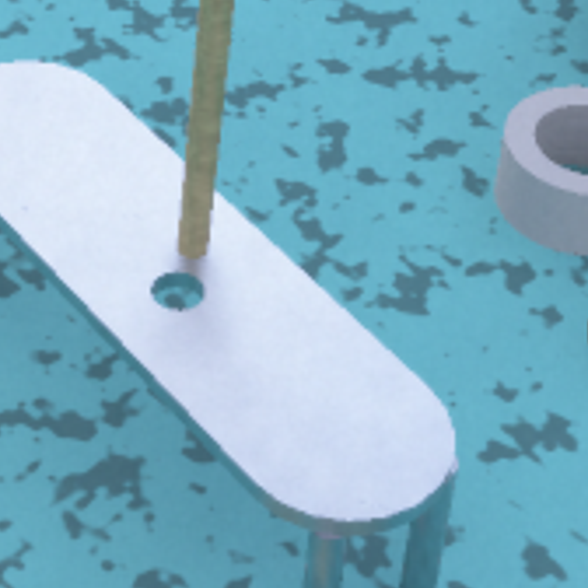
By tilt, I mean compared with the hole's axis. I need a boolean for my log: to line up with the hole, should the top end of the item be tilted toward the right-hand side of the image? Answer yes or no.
no

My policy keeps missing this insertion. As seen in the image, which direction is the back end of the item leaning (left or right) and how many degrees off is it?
Right, 2 degrees

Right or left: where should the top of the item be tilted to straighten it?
left

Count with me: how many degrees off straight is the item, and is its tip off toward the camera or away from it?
4 degrees, toward the camera.

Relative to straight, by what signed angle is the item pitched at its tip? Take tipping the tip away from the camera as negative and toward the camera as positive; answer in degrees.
+4°

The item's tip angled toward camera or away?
toward

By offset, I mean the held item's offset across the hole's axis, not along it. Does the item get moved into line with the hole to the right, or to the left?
left

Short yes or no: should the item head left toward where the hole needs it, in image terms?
Yes

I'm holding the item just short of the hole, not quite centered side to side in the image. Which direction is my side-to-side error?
Rightward.

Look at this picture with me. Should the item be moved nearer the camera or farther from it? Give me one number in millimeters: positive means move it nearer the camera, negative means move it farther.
+8.2 mm
